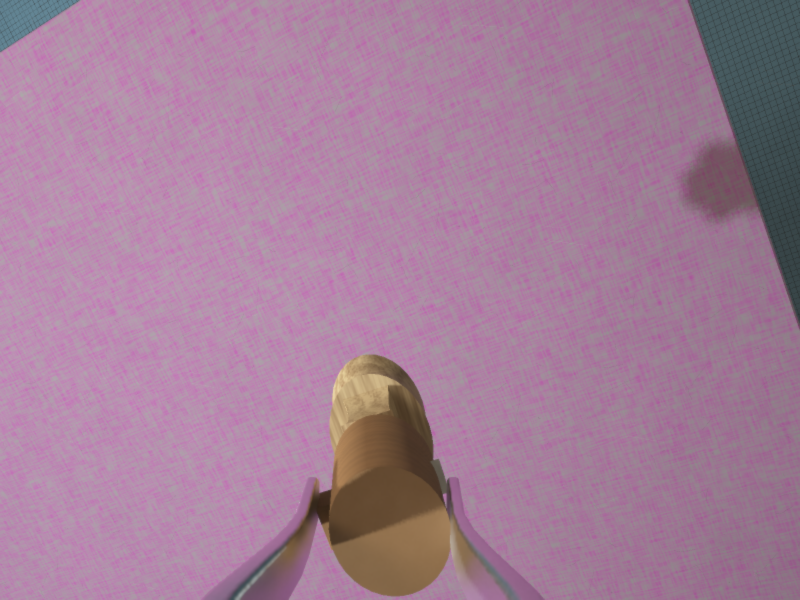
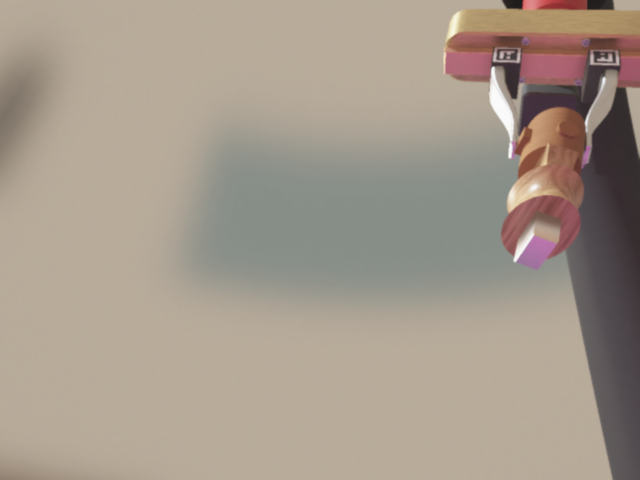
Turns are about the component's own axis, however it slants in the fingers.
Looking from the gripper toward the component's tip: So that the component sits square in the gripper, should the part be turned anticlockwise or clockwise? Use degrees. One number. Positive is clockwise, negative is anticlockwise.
17
